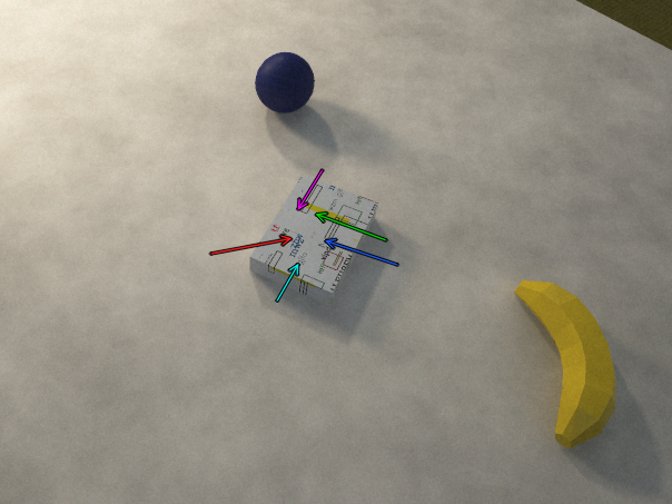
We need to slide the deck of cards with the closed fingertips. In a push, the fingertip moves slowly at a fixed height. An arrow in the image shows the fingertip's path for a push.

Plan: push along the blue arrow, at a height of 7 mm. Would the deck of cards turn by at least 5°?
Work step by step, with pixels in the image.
The push goes from (397, 264) to (326, 241).
In the image, it goes mostly left.
The center of mass is at (315, 236).
The push's line passes through the center of mass.
Pushing left, through the center of mass, slides it with almost no turn.
Answer: No
